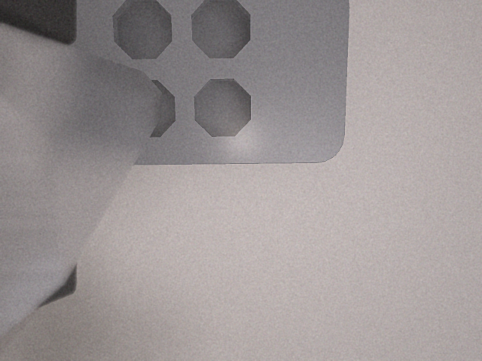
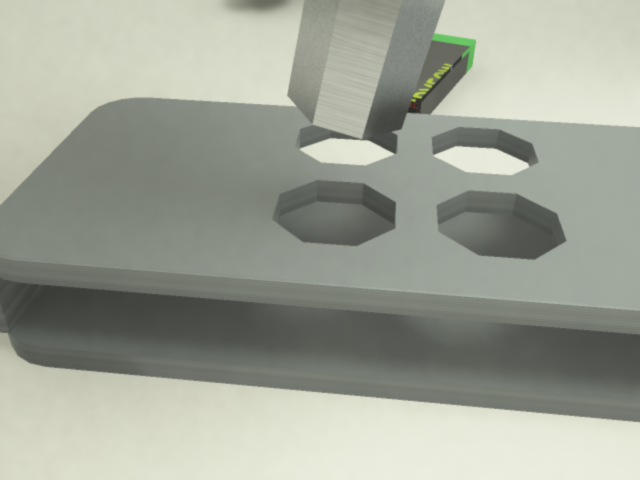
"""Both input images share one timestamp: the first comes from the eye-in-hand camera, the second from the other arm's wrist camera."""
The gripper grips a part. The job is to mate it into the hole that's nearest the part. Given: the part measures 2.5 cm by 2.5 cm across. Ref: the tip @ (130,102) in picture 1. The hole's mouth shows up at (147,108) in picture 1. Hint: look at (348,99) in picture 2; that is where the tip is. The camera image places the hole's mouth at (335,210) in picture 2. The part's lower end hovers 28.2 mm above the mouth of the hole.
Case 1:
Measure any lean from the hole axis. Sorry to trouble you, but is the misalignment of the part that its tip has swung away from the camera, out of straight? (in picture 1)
Yes

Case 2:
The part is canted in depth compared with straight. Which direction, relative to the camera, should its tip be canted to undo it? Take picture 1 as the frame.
Toward the camera

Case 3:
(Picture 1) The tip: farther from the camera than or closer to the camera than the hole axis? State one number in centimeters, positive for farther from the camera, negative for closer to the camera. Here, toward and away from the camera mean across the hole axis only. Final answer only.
-0.19

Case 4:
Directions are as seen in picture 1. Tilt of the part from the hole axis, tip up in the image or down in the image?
up

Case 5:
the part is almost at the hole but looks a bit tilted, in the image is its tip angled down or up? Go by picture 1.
its tip is angled up.
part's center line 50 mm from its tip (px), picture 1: (99,113)
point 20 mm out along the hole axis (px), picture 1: (132,104)
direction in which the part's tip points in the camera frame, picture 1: [-0.19, -0.31, 0.93]
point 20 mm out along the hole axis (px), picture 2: (338,133)
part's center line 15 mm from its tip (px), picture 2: (365,36)
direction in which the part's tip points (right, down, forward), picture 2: [-0.19, 0.69, 0.70]
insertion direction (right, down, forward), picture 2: [-0.02, 0.83, 0.56]
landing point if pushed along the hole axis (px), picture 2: (343,211)
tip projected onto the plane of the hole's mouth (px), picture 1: (150,109)
